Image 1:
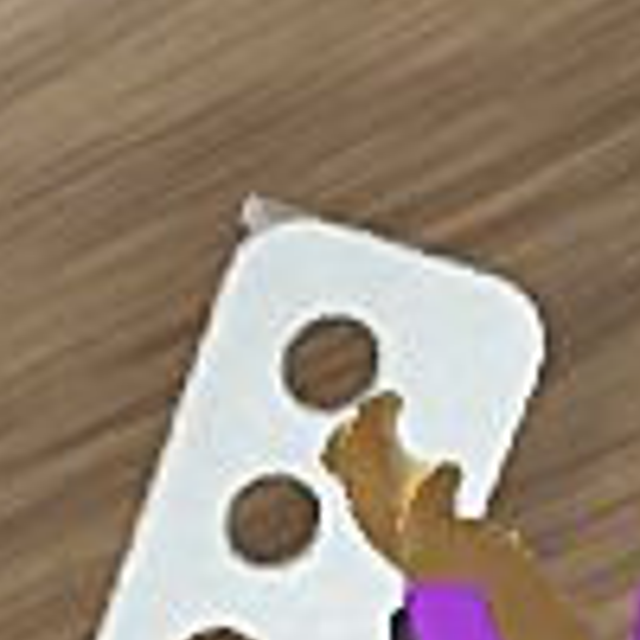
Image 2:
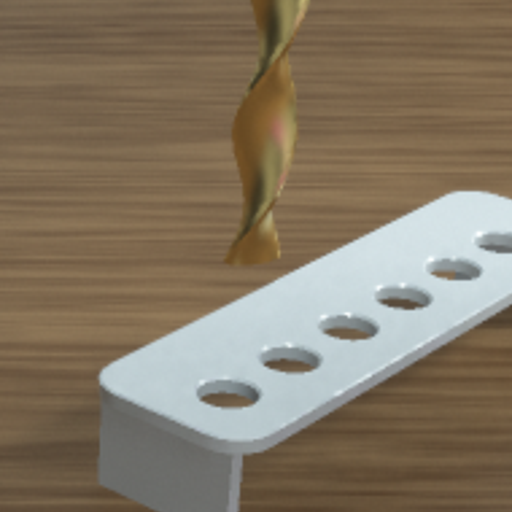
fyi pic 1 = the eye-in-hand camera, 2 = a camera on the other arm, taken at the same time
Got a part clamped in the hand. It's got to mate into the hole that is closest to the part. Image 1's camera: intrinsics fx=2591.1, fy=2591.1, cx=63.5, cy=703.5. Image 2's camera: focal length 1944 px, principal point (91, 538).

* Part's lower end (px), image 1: (361, 431)
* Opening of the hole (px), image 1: (334, 366)
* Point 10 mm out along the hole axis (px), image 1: (352, 390)
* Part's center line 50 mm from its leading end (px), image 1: (477, 591)
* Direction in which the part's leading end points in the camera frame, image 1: [-0.08, -0.35, 0.93]
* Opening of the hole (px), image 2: (227, 391)
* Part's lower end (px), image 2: (252, 258)
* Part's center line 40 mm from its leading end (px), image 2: (275, 22)
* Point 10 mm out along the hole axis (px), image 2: (232, 340)
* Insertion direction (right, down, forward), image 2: [-0.04, 0.85, 0.53]
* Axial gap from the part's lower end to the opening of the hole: 25.6 mm
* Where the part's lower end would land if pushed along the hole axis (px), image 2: (240, 394)
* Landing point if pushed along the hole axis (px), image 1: (314, 367)
